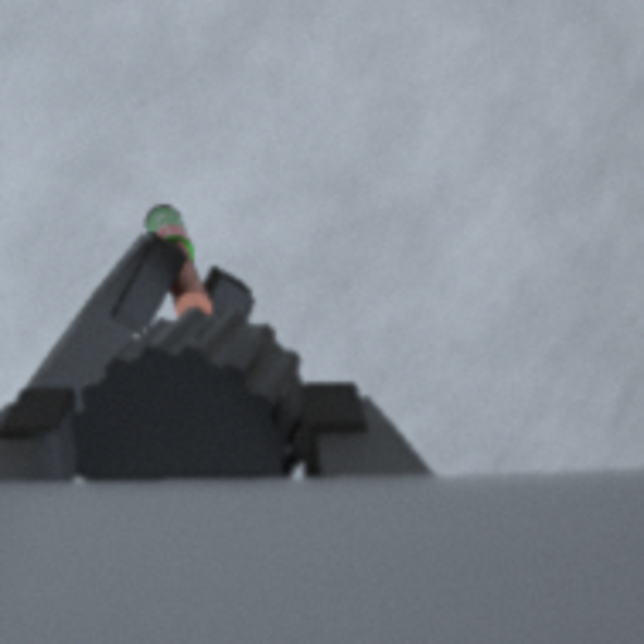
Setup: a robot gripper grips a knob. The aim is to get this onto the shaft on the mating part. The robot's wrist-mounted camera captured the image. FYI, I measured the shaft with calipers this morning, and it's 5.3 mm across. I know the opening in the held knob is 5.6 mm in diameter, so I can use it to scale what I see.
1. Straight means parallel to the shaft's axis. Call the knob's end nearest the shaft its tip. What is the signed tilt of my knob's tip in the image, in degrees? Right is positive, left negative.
19°
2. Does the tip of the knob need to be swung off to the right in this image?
No.
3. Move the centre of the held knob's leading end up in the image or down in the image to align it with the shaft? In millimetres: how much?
up, 0.8 mm
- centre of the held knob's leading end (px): (214, 406)
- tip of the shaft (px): (193, 309)
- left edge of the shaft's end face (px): (175, 310)
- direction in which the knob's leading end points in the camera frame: [0.17, -0.25, 0.95]
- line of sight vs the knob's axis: 23°
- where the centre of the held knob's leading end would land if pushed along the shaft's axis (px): (185, 315)
